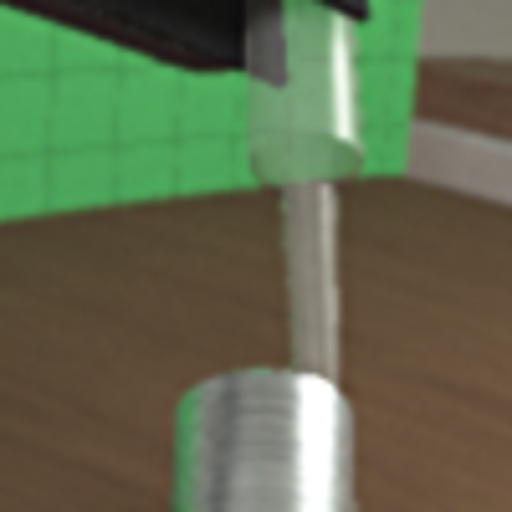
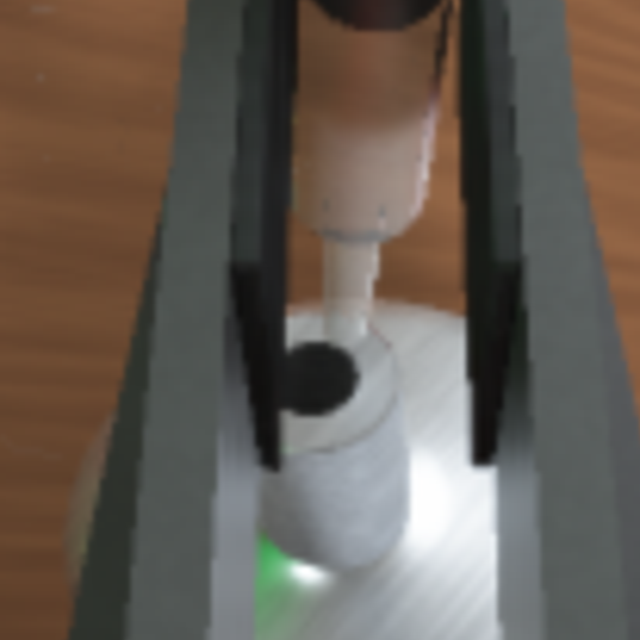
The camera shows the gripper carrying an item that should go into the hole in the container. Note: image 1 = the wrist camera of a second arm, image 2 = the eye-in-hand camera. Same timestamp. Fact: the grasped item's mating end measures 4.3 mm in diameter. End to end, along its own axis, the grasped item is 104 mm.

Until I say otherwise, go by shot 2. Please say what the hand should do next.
Tilt the item's tail end 6° left and 10° farther from the camera, pivoting on its tip. Move the item 2.9 mm left and 2.8 mm closer to the camera. Then slide it straight in.
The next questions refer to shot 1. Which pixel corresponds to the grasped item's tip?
(317, 395)
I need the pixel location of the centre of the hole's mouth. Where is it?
(263, 417)
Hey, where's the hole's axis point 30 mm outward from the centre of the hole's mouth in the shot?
(269, 140)
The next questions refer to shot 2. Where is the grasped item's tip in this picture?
(343, 328)
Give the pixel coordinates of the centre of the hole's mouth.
(313, 378)
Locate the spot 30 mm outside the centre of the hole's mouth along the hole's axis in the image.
(268, 120)
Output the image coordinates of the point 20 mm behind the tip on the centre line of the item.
(355, 196)
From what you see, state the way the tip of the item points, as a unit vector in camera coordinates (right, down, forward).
[-0.06, 0.64, 0.77]
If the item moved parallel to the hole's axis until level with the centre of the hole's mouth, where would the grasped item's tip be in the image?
(345, 344)
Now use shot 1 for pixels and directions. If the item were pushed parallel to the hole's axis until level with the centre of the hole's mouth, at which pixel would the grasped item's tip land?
(317, 418)
